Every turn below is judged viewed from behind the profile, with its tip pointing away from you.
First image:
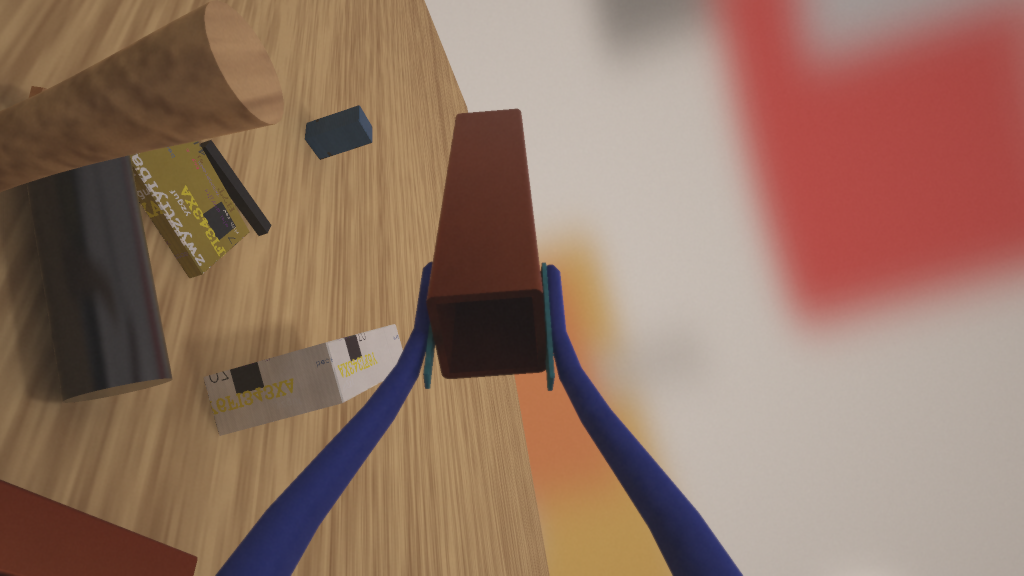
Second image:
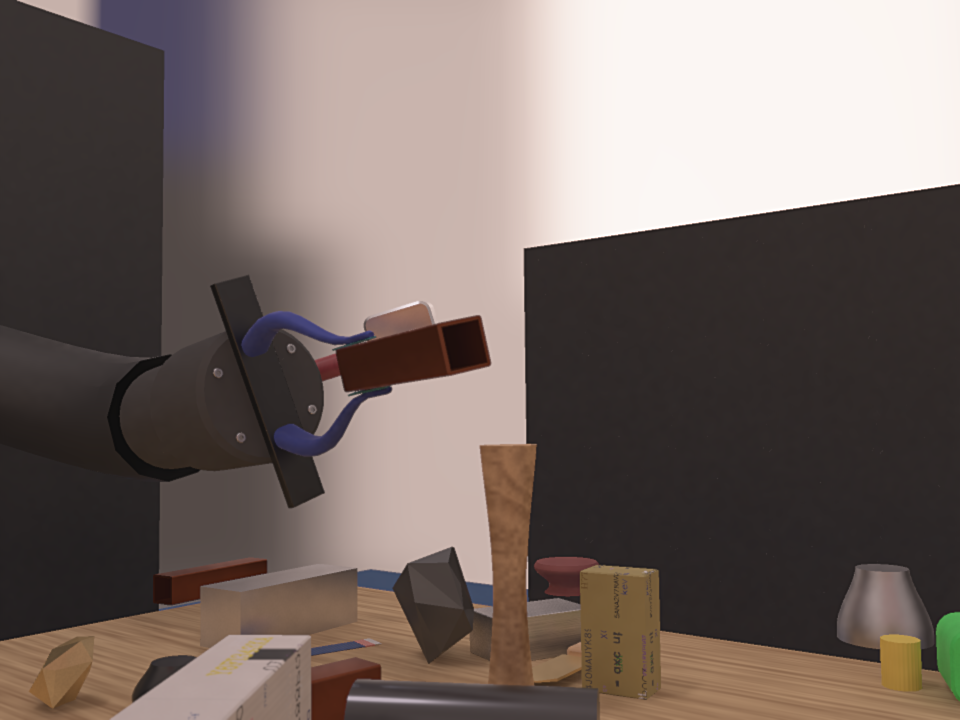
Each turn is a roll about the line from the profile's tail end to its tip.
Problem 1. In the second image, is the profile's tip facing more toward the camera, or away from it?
Toward
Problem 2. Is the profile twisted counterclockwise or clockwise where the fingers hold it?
Counterclockwise
